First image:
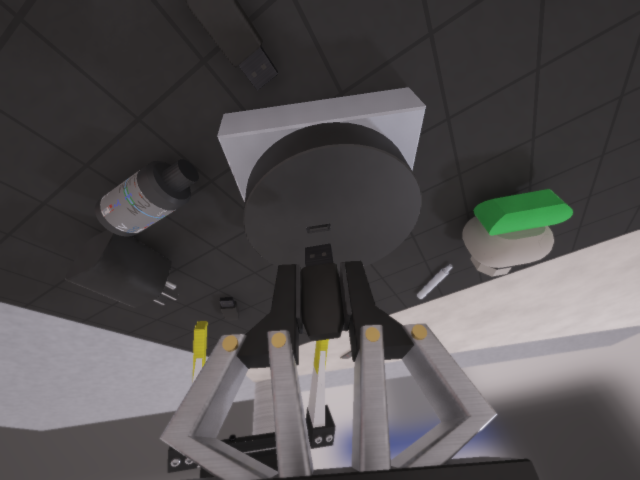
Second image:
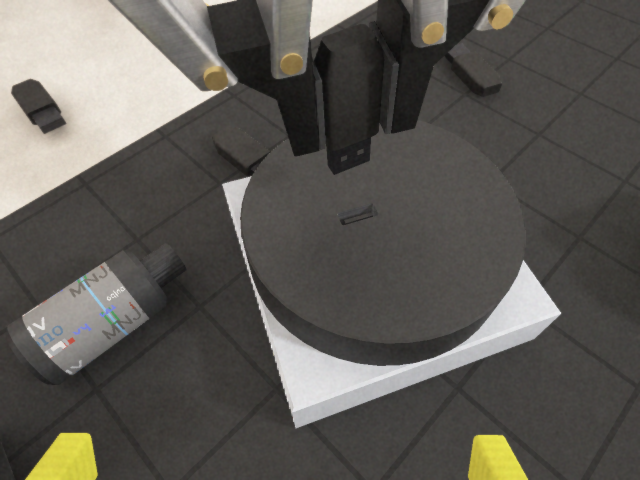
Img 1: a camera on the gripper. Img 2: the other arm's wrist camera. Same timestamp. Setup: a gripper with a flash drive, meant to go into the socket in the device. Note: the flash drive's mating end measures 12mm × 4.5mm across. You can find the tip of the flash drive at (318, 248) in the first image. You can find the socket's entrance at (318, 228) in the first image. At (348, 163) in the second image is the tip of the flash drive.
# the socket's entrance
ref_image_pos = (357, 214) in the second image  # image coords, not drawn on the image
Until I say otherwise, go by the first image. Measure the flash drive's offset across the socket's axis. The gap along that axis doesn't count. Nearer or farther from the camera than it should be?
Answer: nearer
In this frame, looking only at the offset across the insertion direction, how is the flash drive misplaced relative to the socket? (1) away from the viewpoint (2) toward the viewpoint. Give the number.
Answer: 2
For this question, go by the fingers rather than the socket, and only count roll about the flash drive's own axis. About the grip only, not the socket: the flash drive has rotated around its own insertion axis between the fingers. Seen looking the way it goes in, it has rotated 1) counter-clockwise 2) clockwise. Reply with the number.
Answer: 1
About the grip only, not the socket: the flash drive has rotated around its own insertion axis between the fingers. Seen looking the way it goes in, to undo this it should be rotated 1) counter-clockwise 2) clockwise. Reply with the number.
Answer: 2
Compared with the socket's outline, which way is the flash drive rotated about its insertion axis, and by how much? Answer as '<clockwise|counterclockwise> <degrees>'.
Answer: counterclockwise 6
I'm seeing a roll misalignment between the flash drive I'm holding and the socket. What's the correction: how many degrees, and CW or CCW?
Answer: 6° CW
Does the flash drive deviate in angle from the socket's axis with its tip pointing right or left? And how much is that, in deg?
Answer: 3° right
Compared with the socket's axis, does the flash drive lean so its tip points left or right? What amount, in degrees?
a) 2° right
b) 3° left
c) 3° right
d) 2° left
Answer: c
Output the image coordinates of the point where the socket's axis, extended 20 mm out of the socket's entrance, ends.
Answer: (323, 259)
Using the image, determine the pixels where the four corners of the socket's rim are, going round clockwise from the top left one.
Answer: (306, 227), (330, 223), (331, 230), (307, 233)
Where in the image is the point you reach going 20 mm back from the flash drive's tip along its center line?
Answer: (321, 286)
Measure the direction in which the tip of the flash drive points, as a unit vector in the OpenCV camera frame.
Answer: [-0.06, -0.76, 0.64]
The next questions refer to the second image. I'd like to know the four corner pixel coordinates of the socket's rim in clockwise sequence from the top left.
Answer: (336, 213), (372, 202), (379, 214), (342, 225)
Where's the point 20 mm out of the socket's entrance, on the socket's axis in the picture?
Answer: (362, 171)
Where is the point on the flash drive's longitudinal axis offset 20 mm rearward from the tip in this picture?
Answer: (348, 111)
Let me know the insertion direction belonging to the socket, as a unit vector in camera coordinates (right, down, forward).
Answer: [0.00, 0.56, 0.83]
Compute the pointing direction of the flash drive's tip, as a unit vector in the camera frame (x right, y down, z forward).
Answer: [0.06, 0.53, 0.85]
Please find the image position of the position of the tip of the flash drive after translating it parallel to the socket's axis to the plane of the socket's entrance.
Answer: (346, 201)
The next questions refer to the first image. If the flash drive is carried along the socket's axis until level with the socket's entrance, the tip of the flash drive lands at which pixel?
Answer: (314, 220)
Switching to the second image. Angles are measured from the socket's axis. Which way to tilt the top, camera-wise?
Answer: Away from the camera.
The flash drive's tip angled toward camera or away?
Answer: away
